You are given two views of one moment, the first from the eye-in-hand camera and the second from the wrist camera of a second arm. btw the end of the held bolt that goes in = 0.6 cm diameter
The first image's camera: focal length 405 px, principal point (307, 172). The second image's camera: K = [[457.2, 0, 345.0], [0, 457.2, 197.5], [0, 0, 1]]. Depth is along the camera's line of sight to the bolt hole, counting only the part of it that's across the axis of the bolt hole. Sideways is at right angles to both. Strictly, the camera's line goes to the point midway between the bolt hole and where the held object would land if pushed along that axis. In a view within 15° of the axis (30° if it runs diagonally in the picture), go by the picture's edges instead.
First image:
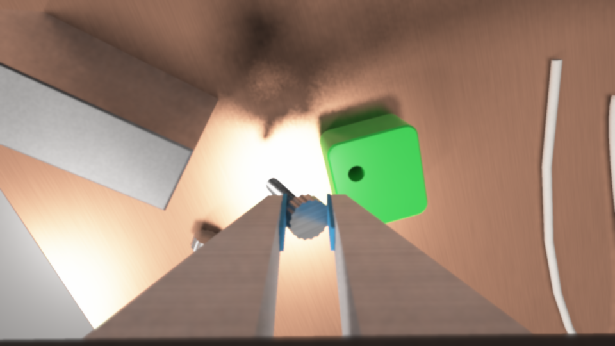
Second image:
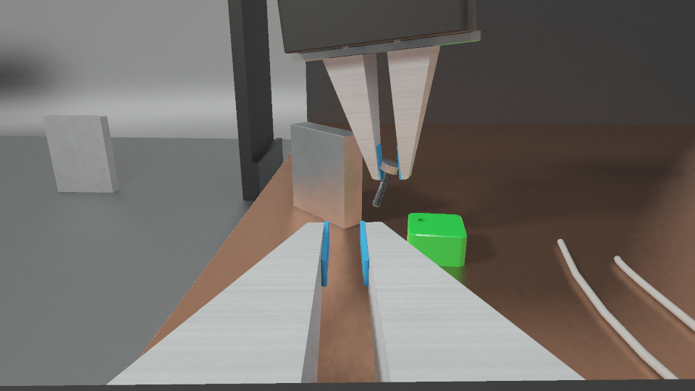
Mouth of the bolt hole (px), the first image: (356, 173)
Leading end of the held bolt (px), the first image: (272, 184)
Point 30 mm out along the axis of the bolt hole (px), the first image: (376, 203)
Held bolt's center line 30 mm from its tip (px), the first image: (303, 214)
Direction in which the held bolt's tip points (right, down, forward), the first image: [-0.42, -0.31, 0.85]
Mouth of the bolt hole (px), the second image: (422, 219)
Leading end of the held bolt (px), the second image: (375, 205)
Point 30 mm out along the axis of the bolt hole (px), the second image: (425, 180)
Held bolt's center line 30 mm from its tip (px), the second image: (389, 169)
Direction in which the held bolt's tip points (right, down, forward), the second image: [-0.29, 0.87, 0.41]
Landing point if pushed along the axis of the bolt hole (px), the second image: (375, 213)
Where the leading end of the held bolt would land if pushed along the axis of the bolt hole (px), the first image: (271, 178)

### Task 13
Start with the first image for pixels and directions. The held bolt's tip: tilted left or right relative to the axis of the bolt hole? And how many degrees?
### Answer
Left, 17°

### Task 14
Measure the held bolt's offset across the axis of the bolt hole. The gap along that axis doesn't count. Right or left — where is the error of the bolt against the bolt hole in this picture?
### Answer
Left

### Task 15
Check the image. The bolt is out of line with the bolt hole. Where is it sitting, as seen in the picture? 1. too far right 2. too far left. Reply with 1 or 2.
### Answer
2

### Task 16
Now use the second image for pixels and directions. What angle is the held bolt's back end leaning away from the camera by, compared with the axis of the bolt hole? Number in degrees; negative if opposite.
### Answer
-4

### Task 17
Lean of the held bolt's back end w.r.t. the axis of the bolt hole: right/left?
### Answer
Right

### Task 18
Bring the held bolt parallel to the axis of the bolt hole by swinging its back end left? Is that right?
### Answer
Yes
